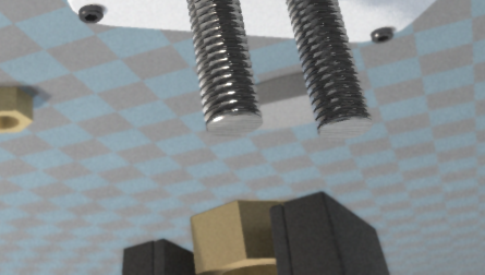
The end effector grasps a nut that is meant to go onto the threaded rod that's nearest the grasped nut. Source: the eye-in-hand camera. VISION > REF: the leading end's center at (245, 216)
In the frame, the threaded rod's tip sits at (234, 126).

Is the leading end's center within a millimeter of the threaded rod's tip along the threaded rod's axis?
no
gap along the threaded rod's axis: 15.3 mm
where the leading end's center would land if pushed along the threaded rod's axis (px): (230, 125)
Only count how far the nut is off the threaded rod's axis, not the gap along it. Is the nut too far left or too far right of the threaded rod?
left
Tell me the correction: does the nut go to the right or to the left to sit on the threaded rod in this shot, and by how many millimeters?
To the right, 0.7 millimeters
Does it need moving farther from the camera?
Yes.
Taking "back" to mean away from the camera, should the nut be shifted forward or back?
back
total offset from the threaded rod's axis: 1.1 mm
